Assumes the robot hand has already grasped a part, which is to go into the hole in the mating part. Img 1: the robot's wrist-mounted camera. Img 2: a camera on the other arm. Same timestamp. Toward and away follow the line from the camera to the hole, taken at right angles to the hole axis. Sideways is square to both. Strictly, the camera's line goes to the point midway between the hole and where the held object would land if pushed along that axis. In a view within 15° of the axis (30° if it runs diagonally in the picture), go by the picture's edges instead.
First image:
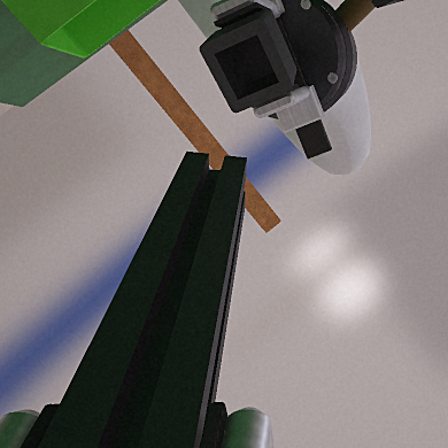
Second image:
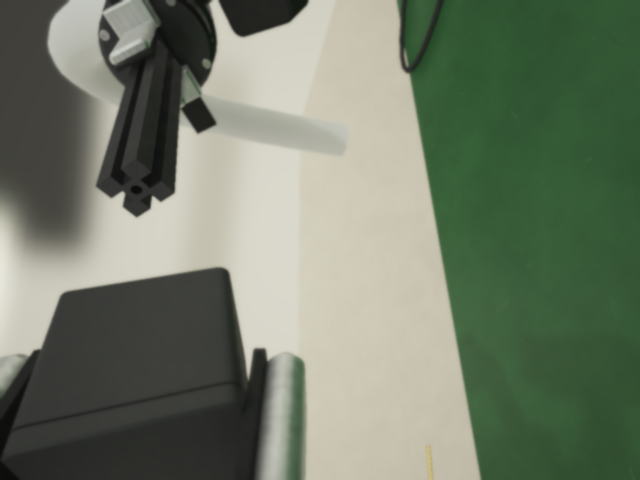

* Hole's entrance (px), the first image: (247, 68)
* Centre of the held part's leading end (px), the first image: (216, 181)
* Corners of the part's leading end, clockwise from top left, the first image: (186, 151), (246, 157), (244, 209), (188, 204)
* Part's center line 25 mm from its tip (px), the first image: (203, 226)
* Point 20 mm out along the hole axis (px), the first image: (238, 84)
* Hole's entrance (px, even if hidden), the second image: (164, 332)
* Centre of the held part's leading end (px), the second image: (136, 189)
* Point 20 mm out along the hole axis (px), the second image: (169, 258)
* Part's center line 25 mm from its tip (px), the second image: (144, 146)
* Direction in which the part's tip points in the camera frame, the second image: [0.22, 0.67, -0.71]
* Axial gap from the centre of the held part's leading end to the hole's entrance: 62 mm
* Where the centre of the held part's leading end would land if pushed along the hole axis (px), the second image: (98, 366)
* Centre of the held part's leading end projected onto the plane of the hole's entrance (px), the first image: (249, 106)
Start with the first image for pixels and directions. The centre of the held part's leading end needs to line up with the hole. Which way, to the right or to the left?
Left
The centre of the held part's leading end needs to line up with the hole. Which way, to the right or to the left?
Left
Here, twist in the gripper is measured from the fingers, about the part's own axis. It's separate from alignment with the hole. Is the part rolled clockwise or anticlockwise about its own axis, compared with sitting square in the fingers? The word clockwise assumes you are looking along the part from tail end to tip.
Clockwise
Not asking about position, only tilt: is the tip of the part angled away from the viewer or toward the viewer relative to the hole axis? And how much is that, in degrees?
5° away
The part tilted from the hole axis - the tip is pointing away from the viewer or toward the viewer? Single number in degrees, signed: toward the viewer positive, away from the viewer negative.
-5
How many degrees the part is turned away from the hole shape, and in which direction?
30° clockwise
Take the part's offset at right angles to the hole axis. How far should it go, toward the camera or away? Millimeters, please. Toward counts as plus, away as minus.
+12 mm
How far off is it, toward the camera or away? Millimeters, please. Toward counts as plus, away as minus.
-12 mm
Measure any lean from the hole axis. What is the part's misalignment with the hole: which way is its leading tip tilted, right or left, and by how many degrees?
Left, 2 degrees
